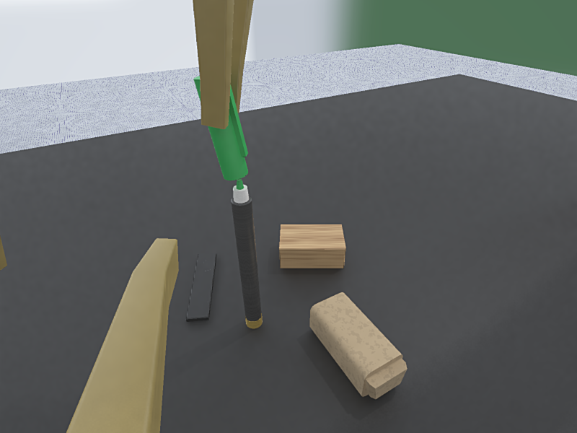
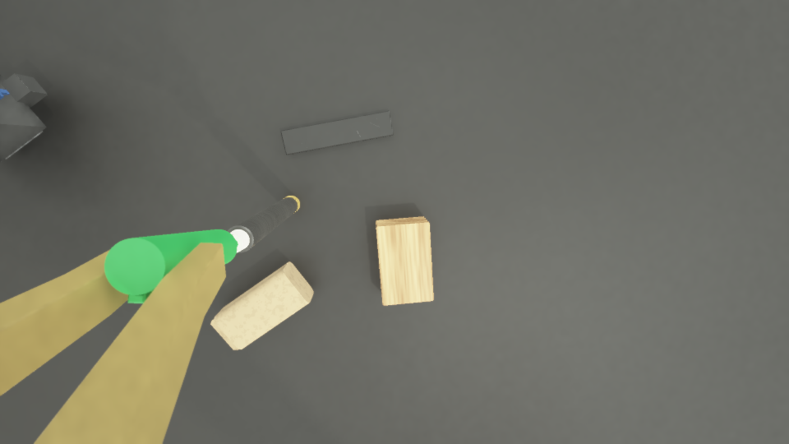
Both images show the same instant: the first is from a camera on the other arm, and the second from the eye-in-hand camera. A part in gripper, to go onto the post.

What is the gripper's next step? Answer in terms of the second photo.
Tilt the part's back end 10° down in the image, pivoting on its leading end. Shift the part 1.8 mm right and 1.0 mm down in the image. Then guide it straight on.
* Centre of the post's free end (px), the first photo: [239, 179]
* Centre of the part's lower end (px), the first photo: [236, 175]
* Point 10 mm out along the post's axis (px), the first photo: [237, 163]
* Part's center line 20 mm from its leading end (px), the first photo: [225, 139]
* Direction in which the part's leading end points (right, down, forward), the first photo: [0.18, 0.83, 0.52]
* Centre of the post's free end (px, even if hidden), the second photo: [227, 247]
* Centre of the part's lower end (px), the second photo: [218, 247]
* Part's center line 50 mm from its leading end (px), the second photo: [136, 266]
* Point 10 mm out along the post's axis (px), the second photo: [217, 254]
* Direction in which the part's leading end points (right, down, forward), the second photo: [-0.09, -0.02, 1.00]
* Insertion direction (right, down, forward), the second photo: [-0.07, -0.19, 0.98]
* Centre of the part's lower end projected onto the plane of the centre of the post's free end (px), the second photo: [222, 244]
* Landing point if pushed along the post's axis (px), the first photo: [236, 181]

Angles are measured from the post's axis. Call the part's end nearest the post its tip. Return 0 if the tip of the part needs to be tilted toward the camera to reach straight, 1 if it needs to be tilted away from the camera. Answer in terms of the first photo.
1

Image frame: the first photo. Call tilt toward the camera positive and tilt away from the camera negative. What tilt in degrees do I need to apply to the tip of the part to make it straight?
-4°

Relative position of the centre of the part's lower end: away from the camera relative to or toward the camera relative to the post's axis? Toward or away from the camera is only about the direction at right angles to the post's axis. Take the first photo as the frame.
Toward
